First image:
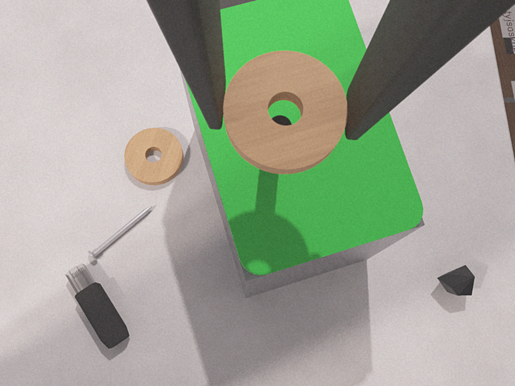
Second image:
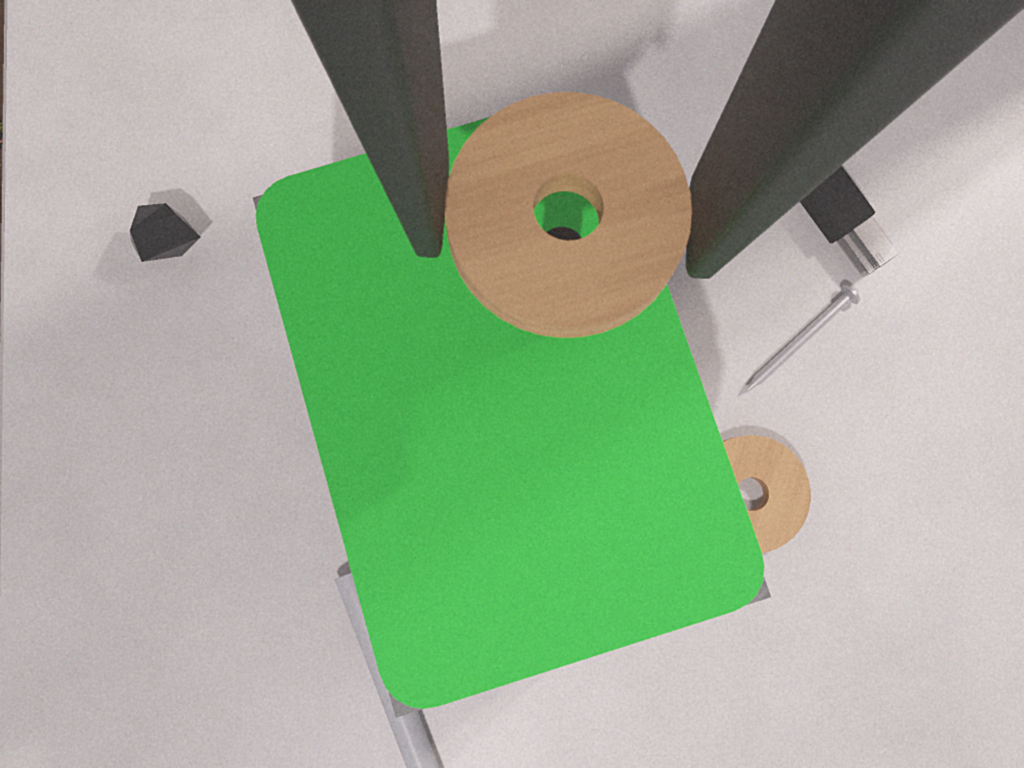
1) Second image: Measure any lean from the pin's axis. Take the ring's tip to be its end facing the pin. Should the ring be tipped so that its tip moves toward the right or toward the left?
Its tip should move toward the right.

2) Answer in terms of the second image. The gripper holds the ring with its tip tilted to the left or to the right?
The tip is tilted to the left.
